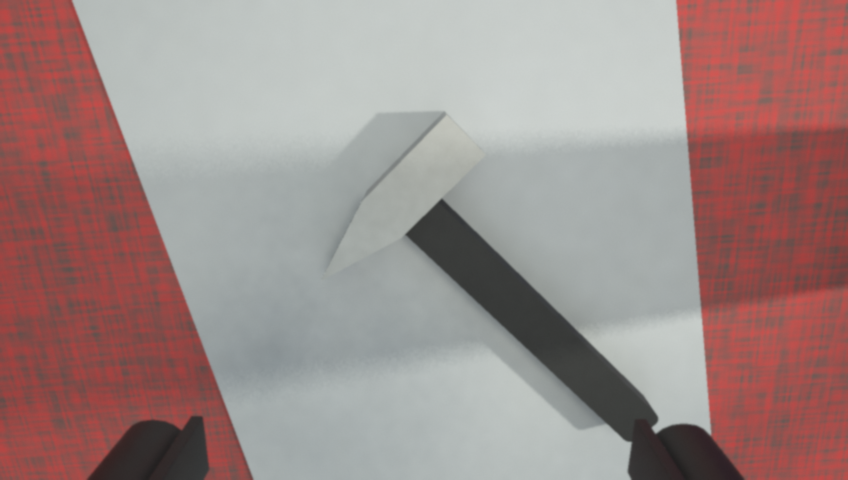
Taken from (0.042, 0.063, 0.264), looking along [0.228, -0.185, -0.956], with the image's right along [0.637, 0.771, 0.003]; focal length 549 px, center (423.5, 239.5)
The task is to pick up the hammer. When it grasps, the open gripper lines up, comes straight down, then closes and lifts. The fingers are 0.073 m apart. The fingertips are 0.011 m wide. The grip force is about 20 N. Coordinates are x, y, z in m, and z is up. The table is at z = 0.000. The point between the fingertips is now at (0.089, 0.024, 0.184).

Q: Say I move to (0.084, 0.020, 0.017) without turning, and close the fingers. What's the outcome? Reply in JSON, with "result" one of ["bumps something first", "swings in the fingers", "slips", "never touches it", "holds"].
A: {"result": "holds"}
